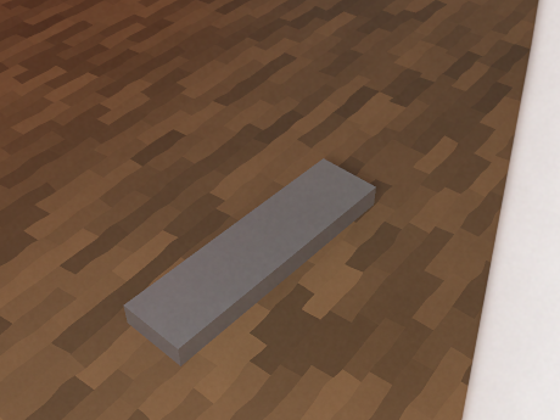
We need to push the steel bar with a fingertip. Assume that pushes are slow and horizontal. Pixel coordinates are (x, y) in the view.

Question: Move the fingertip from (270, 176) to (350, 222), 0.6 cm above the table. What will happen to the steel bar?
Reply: It slides, and turns clockwise by about 35° (seen from above).
